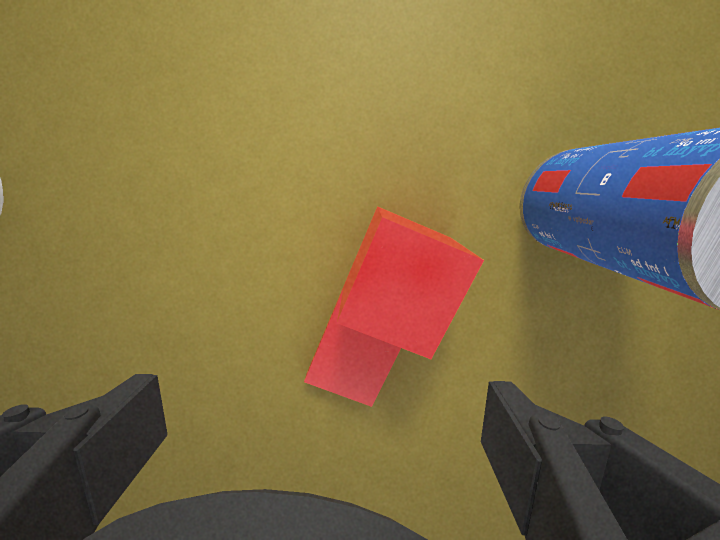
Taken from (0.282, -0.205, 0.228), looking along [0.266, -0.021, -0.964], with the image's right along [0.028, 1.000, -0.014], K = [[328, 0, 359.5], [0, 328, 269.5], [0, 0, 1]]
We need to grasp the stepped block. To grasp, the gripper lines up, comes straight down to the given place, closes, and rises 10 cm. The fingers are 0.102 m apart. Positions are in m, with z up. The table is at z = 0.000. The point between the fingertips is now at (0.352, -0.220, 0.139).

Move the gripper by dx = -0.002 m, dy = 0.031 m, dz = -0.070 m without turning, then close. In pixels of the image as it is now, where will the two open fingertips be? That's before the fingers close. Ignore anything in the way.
(301, 312) and (498, 316)

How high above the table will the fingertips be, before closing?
0.070 m

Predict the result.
The fingers miss it, and close on air.

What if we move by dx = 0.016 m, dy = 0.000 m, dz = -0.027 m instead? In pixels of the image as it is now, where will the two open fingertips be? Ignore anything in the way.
(209, 393) and (457, 398)

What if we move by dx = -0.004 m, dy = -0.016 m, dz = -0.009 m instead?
(128, 378) and (427, 384)

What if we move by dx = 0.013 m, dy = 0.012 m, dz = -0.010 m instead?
(218, 418) and (504, 424)

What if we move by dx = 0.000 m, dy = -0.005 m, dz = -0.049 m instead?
(215, 334) and (435, 339)

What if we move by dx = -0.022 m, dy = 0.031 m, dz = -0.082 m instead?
(301, 269) and (490, 272)

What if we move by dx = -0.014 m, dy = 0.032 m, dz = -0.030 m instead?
(281, 323) and (542, 328)

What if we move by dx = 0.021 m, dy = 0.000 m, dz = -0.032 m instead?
(216, 397) and (454, 402)
